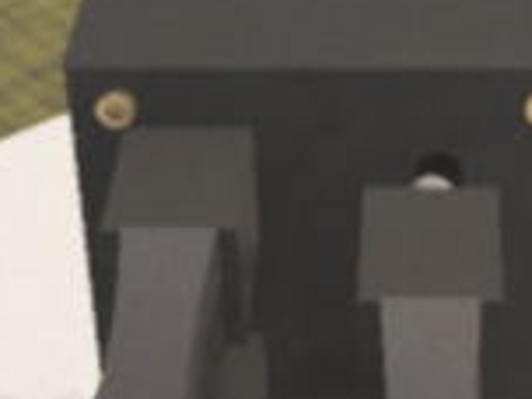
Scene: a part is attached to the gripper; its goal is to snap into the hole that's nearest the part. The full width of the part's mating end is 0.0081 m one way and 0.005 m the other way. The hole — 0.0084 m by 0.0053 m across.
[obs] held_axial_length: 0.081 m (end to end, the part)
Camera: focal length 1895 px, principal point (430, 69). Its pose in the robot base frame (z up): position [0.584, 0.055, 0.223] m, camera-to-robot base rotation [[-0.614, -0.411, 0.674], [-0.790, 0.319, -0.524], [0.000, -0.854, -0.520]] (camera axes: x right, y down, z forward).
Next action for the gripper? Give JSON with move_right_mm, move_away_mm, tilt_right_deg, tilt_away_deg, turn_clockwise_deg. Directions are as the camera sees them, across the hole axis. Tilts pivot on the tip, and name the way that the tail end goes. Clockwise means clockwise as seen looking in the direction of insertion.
{"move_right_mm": 1.0, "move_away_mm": 0.6, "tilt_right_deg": 0, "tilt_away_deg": 0, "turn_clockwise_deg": 0}
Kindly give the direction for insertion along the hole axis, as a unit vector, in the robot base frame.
[0.79, -0.61, 0.00]
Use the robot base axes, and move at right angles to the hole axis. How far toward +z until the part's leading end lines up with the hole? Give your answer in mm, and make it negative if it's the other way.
-0.6
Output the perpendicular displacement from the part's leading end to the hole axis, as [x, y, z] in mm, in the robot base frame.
[-0.6, -0.8, -0.6]
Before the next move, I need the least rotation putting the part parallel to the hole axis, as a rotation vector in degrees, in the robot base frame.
[0, 0, 0]
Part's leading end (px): (430, 205)
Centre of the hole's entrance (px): (439, 184)
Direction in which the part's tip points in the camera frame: [0.00, -0.52, 0.85]
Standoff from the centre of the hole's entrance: 5.0 mm
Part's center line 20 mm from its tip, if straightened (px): (431, 321)
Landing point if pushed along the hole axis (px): (430, 179)
